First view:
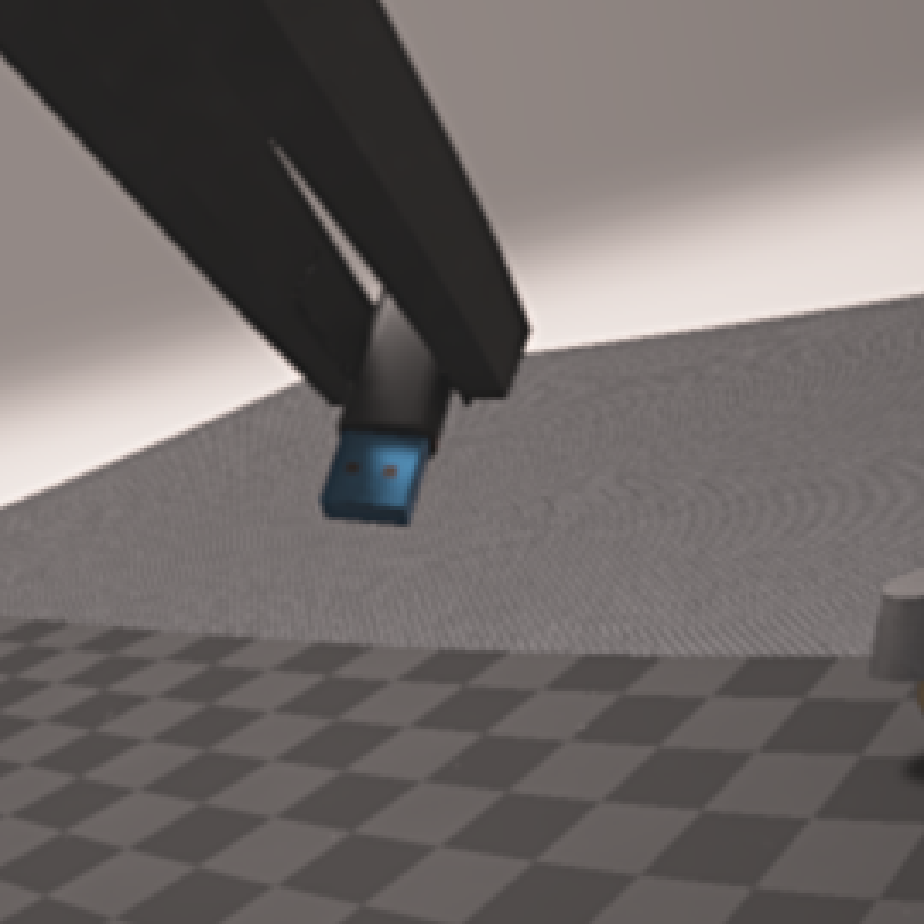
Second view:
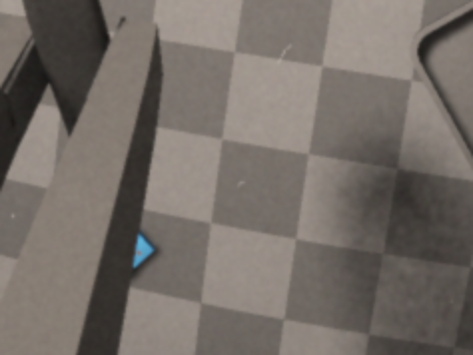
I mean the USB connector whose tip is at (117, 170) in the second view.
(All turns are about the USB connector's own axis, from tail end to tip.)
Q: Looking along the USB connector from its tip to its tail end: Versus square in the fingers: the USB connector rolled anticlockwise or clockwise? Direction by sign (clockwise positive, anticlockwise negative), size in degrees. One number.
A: 18

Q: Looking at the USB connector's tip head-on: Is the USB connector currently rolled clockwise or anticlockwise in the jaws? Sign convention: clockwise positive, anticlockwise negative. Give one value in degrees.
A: 18

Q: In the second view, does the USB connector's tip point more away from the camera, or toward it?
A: away

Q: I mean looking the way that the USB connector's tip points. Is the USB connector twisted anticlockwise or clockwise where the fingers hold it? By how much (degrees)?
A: anticlockwise, 18°
